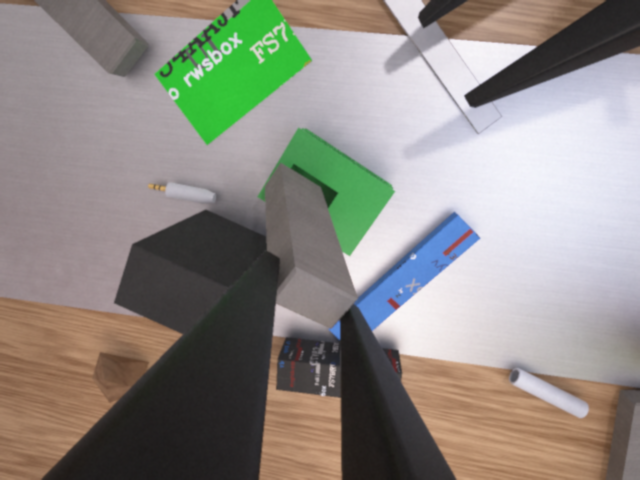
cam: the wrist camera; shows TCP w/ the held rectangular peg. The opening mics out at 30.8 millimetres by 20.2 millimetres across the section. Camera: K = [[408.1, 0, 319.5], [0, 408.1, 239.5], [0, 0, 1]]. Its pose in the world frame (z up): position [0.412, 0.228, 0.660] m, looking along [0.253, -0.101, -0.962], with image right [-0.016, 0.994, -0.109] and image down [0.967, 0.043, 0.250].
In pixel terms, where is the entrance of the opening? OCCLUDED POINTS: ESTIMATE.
[306, 192]
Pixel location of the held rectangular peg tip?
[292, 185]
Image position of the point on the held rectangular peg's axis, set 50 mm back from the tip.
[300, 227]
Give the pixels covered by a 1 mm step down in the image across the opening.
1.7
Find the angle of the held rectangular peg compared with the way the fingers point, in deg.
11°
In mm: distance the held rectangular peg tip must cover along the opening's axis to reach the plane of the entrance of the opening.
Unclear from nearly end-on: probably 1 to 26 mm. A look from the side would help.
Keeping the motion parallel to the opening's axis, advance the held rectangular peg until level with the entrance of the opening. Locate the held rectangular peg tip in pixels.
[294, 184]
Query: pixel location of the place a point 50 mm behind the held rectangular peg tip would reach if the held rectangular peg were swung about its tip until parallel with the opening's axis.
[273, 199]
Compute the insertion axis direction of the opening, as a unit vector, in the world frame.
[0.00, 0.00, -1.00]
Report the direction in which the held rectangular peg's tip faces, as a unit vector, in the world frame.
[-0.26, -0.24, -0.93]
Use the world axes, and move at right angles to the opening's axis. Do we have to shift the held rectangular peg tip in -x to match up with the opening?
No
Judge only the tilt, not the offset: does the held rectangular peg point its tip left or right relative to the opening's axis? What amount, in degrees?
Left, 13°
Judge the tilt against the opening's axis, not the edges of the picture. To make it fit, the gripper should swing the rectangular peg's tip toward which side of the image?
Right
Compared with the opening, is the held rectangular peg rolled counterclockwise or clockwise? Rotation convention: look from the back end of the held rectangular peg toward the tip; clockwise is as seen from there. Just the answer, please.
Clockwise
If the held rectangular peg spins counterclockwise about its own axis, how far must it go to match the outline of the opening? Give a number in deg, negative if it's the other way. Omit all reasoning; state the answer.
3
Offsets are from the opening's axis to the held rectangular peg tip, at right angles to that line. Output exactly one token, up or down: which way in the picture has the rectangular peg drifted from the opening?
up
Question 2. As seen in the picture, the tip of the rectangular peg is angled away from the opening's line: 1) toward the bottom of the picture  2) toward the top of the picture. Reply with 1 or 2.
2
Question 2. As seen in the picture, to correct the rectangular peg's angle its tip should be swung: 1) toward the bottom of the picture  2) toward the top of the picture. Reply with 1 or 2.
1
